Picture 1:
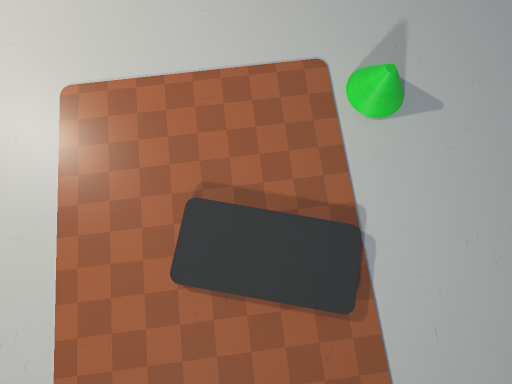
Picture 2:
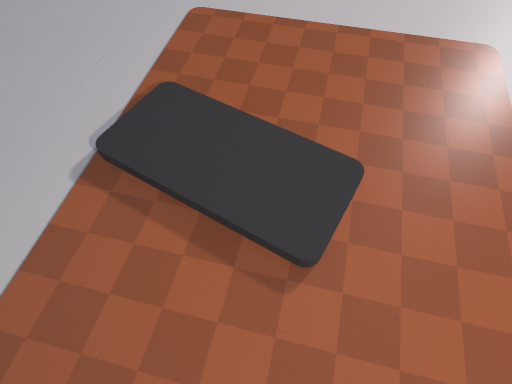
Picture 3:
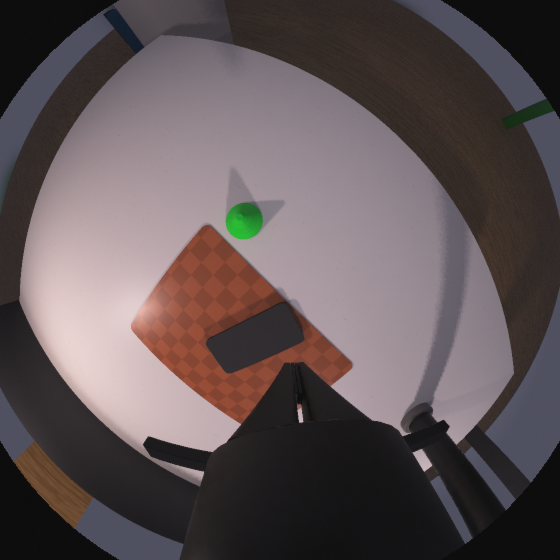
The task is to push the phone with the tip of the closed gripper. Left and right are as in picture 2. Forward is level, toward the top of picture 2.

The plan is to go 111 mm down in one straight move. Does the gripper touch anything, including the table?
No
